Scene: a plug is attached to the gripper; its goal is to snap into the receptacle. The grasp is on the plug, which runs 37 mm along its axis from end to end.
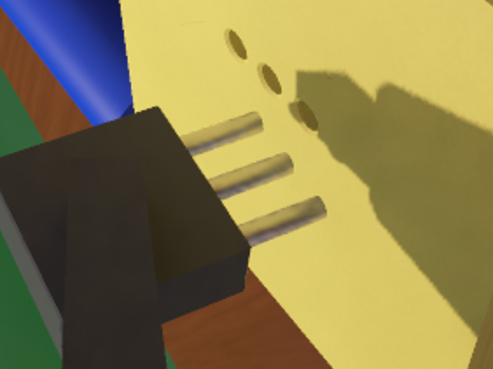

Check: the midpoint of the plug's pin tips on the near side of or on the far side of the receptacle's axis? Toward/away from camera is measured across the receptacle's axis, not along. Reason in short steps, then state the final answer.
Tip at (287, 163), receptacle at (269, 80)
Gap along the axis ≈ 5.5 mm
Pushed straight in, it lands at (321, 143)
Its miss has a component of 13.9 px to the near side
Scale that way ≈ 3.02 px/mm
Offset = 13.9 / 3.02 = 4.6 mm
Final answer: Near side

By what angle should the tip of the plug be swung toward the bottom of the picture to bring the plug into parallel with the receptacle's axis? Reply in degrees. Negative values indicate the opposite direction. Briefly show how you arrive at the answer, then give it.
Tip at (287, 163)
30 mm back along its center line: (75, 240)
If it were straight, that would be at (90, 278)
The difference has a component of 40.2 px toward the top of the picture
At about 8.24 px/mm, that's 40.2 / 8.24 = 4.9 mm
Its rear end leans asin(4.9 / 30) = 9° that way, so its tip points toward the bottom of the picture
Final answer: -9

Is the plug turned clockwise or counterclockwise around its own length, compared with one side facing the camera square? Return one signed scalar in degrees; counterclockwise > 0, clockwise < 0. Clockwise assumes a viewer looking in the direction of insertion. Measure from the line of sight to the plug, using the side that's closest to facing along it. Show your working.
Across its tip, its midline runs from (252, 114) to (326, 215)
Square to the camera, that would run from (262, 95) to (313, 231)
So it's rolled about 34° counterclockwise
Final answer: +34

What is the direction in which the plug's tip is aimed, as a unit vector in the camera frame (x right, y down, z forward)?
[0.90, -0.30, 0.33]

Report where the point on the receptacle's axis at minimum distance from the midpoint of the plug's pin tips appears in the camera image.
(236, 99)
